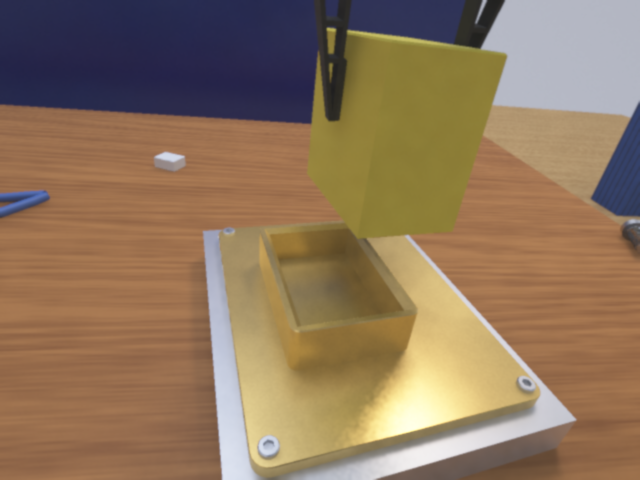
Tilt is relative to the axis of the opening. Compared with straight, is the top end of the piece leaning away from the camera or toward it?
Away

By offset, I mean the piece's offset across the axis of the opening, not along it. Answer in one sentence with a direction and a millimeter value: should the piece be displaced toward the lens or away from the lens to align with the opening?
It should be displaced 16.0 mm toward the lens.

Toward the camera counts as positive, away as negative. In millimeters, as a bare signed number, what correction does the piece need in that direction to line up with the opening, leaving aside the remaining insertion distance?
16.0

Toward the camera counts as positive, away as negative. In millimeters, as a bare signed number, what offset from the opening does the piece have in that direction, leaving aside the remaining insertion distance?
-16.0

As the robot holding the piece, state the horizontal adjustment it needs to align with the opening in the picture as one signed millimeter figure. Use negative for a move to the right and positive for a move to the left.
+13.3 mm
